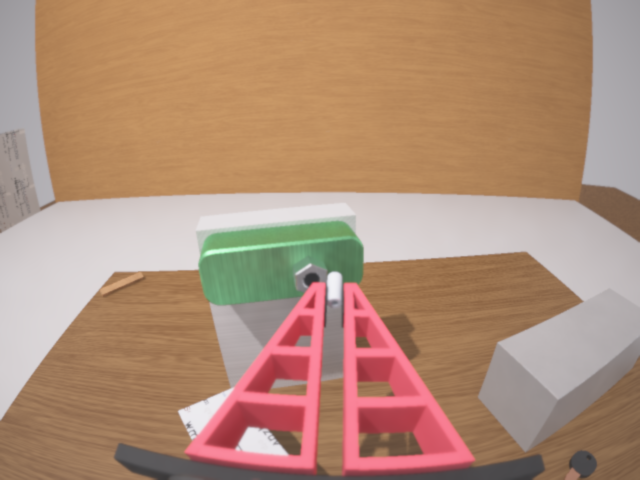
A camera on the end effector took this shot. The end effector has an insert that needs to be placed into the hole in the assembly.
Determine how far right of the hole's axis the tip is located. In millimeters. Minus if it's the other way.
9.9

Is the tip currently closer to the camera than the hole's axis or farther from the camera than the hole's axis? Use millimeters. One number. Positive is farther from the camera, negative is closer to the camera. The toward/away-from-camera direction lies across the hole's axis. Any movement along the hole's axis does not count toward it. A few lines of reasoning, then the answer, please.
Tip at (334,277), hole at (311,280)
Gap along the axis ≈ 12.3 mm
Pushed straight in, it lands at (328,264)
Its miss has a component of 8.4 px closer to the camera
Scale that way ≈ 1.86 px/mm
Offset = 8.4 / 1.86 = 4.5 mm
=> -4.5

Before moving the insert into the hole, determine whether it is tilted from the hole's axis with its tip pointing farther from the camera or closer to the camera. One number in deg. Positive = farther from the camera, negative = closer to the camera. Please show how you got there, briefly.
Tip at (334,277)
10 mm back along its center line: (334,293)
If it were straight, that would be at (340,289)
The difference has a component of 2.3 px farther from the camera
At about 2.02 px/mm, that's 2.3 / 2.02 = 1.1 mm
Its back end leans asin(1.1 / 10) = 6° that way, so its tip points closer to the camera
=> -6
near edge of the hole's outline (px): (308,273)
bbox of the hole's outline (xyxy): [303, 273, 320, 287]
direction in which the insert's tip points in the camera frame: [0.05, -0.57, 0.82]
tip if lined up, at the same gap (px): (317,294)
